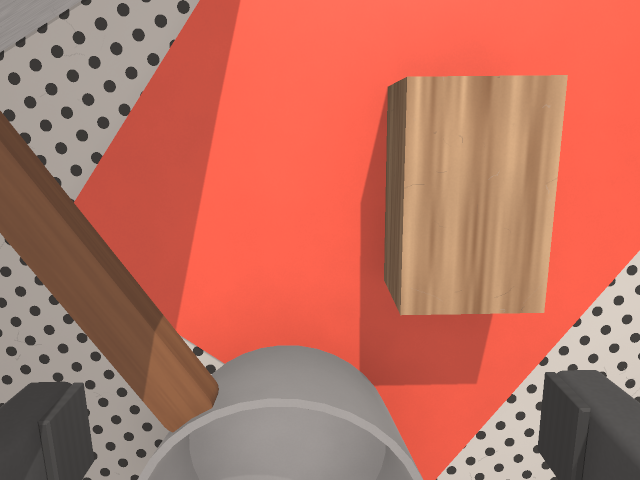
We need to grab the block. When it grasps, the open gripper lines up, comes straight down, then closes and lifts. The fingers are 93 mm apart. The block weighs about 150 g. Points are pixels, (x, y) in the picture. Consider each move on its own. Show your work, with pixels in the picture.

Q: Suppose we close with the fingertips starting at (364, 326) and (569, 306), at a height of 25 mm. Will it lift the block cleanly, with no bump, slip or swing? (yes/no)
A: Way in: clear.
The fingers overlap it by 21 mm from their tips.
They only catch its edge, so the first finger pushes it aside.
Answer: no

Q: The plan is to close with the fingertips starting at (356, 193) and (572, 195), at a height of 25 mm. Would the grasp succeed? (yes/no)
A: Way in: clear.
The fingers overlap it by 22 mm from their tips.
Width at the pads: 58 mm
Once gripped, the pads press on it head-on.
Weight: about 150 g
Center of mass: (461, 193), 1 mm horizontally from the middle of where it's gripped
The pads can hold that.
Answer: yes

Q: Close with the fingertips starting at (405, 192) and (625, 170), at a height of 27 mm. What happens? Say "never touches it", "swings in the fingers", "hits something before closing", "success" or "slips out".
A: Way in: a finger hits the block at (415, 221).
Answer: hits something before closing

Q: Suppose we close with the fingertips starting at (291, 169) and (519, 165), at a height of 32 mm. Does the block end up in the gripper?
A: Way in: a finger hits the block at (537, 145).
Answer: No.
